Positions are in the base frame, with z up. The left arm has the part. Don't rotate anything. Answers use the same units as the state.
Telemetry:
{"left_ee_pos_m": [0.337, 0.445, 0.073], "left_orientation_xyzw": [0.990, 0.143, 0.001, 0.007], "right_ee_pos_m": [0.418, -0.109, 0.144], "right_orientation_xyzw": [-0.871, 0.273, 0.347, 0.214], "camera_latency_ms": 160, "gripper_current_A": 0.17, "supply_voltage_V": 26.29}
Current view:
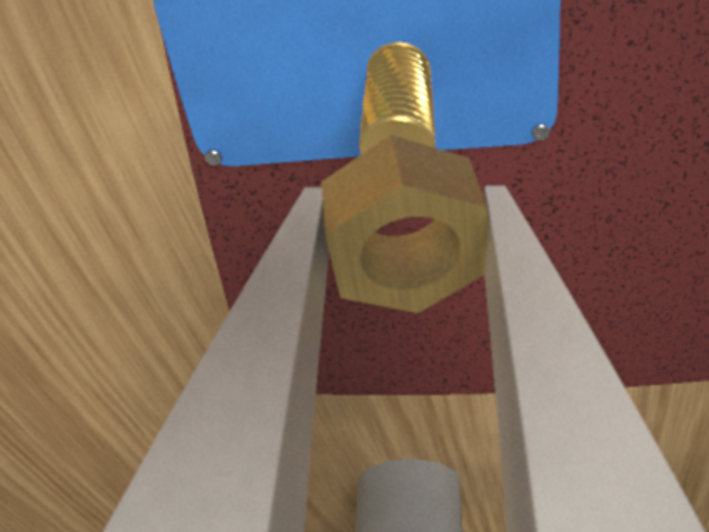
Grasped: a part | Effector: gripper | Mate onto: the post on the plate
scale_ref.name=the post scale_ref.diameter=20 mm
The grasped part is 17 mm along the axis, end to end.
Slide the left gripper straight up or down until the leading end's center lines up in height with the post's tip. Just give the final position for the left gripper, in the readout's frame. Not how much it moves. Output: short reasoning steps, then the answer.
Now at [0.337, 0.445, 0.073]
Move by [0.000, 0.000, -0.026]
x: 0.337 + 0.000 = 0.337
y: 0.445 + 0.000 = 0.445
z: 0.073 - 0.026 = 0.047
Final answer: [0.337, 0.445, 0.047]

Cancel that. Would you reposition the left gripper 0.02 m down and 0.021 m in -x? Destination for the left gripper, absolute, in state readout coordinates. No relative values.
[0.316, 0.445, 0.053]
